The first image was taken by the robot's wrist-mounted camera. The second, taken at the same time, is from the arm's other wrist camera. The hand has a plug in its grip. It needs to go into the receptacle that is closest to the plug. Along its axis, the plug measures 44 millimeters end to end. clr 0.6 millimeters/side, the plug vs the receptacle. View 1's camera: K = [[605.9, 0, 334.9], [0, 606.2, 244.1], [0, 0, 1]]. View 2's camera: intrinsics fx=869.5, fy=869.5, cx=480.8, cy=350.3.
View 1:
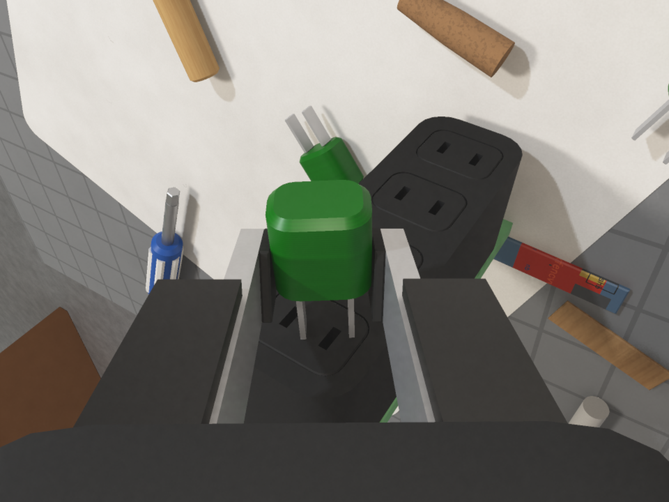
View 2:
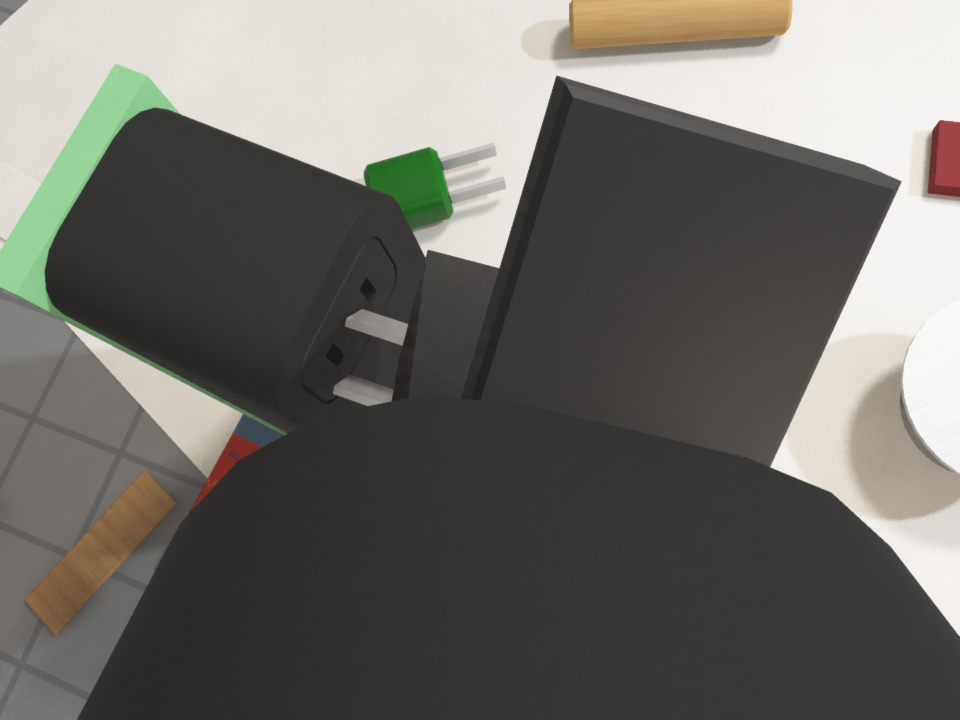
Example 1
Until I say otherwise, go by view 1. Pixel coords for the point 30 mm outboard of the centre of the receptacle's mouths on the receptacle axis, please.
(310, 248)

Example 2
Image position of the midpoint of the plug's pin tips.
(327, 330)

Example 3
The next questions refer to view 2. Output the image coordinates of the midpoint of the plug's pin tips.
(345, 350)

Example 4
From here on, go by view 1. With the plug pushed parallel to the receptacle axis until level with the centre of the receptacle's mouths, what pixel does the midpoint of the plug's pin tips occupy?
(327, 331)

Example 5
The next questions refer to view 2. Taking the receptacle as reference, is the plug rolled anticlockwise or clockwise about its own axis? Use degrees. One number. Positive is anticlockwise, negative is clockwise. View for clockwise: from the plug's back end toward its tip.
+34

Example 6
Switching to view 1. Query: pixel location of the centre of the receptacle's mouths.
(310, 327)

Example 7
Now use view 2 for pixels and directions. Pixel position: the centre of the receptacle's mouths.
(352, 322)

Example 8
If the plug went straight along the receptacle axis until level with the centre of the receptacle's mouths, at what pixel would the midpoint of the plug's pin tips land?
(342, 349)

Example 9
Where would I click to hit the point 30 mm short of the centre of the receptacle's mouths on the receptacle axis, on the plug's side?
(508, 390)

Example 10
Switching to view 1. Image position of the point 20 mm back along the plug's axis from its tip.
(323, 276)

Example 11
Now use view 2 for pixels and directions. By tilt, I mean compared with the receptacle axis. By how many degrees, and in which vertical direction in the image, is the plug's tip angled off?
5° down

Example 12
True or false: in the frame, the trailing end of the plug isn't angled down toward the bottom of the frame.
True

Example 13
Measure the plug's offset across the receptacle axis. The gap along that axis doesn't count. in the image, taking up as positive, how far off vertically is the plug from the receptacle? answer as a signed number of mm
-4.9 mm

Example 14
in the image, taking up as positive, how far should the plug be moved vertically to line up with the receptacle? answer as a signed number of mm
+4.9 mm

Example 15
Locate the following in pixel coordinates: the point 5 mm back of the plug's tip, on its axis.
(371, 359)

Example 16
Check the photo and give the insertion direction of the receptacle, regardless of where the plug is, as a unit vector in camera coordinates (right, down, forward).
[-0.90, -0.38, 0.23]

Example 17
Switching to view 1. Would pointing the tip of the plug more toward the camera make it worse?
Yes

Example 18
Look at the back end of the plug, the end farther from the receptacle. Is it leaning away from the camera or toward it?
Away
